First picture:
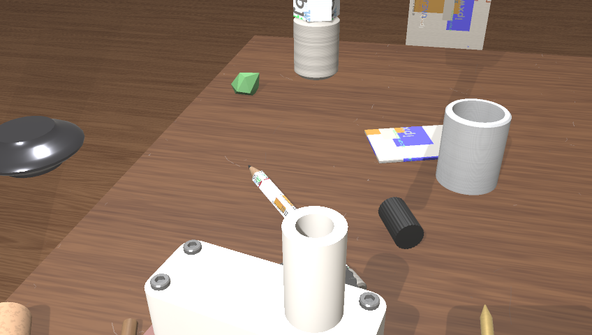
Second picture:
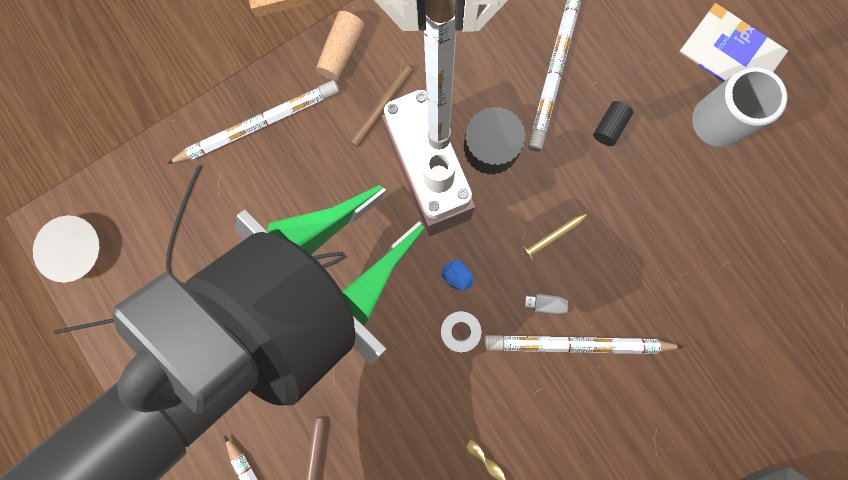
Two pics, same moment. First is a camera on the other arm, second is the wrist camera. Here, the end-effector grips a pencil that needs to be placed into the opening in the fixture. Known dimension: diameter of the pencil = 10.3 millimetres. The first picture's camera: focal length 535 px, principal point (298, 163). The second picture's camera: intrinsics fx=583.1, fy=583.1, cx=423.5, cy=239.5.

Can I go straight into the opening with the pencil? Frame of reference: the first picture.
Yes. It's lined up and straight, so guide it straight in.
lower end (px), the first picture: (316, 73)
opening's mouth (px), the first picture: (314, 225)
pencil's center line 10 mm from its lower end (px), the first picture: (316, 31)
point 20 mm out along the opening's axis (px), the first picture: (315, 163)
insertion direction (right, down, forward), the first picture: [0.01, 0.85, 0.52]
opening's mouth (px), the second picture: (439, 164)
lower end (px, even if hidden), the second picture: (439, 139)
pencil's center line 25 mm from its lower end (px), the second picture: (439, 122)
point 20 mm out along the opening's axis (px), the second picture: (439, 154)
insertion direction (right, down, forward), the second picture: [0.02, 0.13, 0.99]
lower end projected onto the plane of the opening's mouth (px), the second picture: (439, 164)
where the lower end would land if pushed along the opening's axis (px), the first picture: (314, 225)
